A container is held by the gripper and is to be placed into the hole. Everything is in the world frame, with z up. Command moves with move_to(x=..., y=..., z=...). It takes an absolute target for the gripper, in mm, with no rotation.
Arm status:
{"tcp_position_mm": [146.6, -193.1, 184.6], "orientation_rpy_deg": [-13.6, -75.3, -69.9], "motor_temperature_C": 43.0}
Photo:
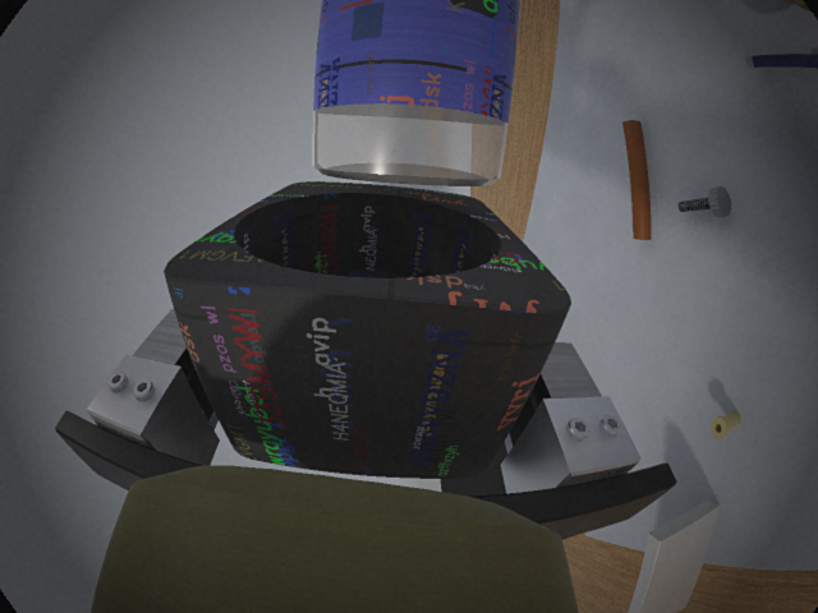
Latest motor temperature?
43.0 C
